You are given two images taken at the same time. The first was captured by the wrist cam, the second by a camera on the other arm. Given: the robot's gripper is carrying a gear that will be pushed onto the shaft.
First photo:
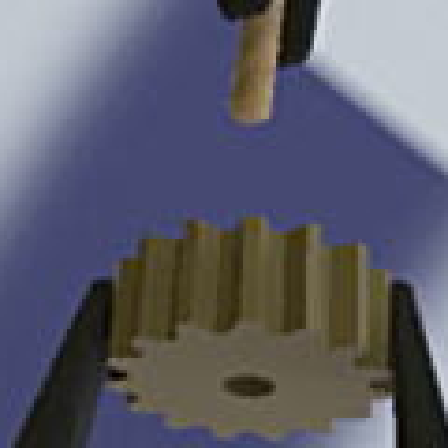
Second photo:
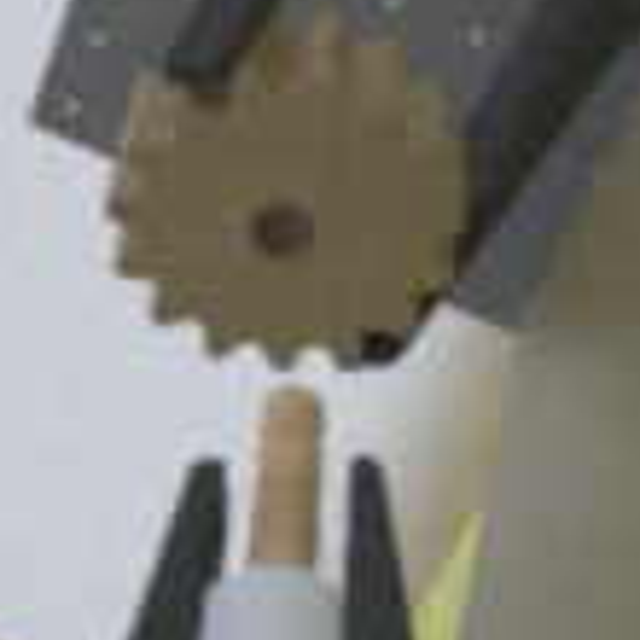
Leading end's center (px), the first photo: (253, 288)
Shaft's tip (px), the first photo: (248, 117)
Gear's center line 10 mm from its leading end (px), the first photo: (249, 365)
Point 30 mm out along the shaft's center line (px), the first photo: (221, 333)
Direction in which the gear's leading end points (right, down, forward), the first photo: [0.01, -0.80, 0.60]
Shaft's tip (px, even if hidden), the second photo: (293, 403)
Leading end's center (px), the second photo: (282, 231)
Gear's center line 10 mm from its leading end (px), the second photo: (288, 172)
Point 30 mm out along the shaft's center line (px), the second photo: (307, 218)
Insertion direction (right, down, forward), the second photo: [0.01, 0.48, -0.88]
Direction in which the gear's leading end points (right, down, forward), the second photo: [0.00, 0.54, -0.84]
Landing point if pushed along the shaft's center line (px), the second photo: (268, 378)
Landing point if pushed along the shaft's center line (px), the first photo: (272, 122)
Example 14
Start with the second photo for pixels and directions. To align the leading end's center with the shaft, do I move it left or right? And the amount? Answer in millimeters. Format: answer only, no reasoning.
Right, 2.2 mm
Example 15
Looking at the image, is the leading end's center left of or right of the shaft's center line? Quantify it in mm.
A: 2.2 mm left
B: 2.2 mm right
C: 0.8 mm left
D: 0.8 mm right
A
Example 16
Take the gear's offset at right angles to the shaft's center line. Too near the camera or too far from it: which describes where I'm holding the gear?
Too near the camera.
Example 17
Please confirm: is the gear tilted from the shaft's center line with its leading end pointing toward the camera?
No
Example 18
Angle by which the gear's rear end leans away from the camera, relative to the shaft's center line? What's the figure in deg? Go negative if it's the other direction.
-4
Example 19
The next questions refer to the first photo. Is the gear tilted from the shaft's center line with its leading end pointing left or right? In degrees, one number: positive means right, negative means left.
-3
